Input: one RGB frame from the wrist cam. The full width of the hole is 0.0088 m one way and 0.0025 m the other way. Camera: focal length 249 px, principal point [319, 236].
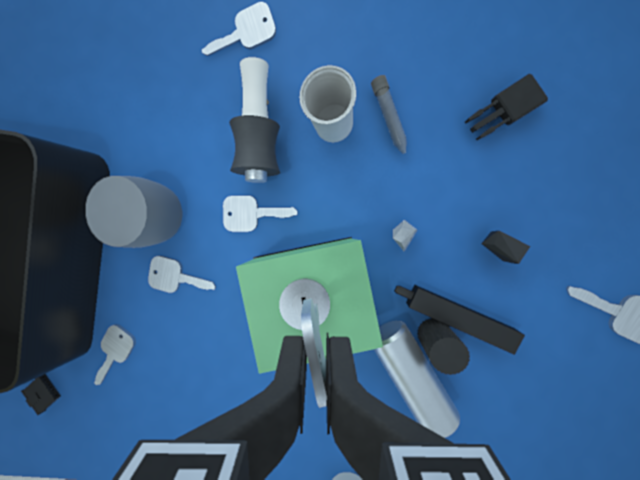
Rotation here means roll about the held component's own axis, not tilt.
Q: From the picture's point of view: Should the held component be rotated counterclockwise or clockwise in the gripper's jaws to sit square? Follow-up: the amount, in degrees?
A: clockwise, 13°
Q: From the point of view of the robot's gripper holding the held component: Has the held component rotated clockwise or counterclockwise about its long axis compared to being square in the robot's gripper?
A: counterclockwise
